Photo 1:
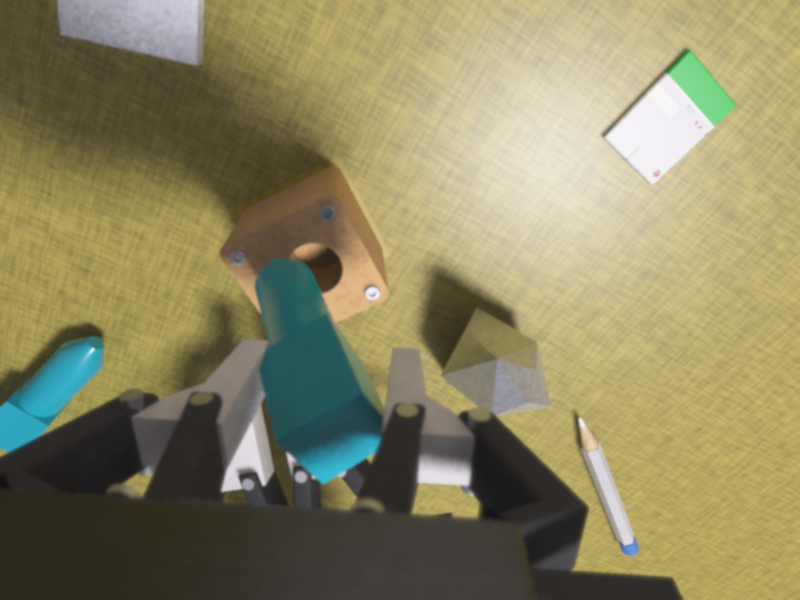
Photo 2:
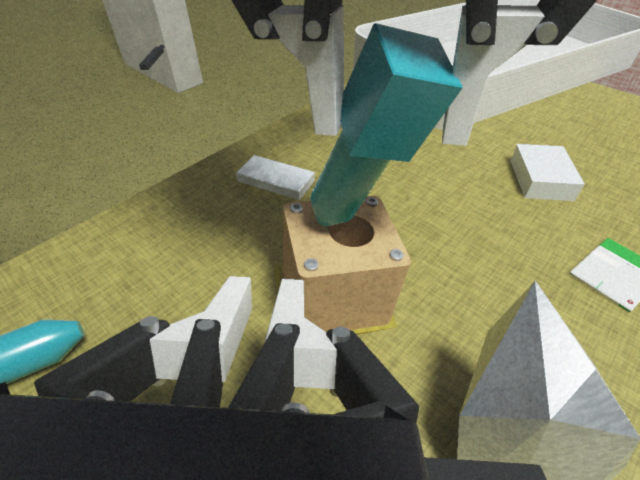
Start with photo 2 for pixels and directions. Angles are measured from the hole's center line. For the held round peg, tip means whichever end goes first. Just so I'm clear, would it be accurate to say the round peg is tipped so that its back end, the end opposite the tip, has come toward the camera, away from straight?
Yes
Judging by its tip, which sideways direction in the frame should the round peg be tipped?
Right
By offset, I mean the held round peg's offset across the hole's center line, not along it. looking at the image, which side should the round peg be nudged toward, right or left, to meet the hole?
right
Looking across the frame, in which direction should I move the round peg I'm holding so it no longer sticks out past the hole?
To the right.
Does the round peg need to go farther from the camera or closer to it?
Closer to the camera, by 3.3 mm.
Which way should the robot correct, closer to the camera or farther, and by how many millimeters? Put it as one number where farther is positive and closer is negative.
-3.3 mm
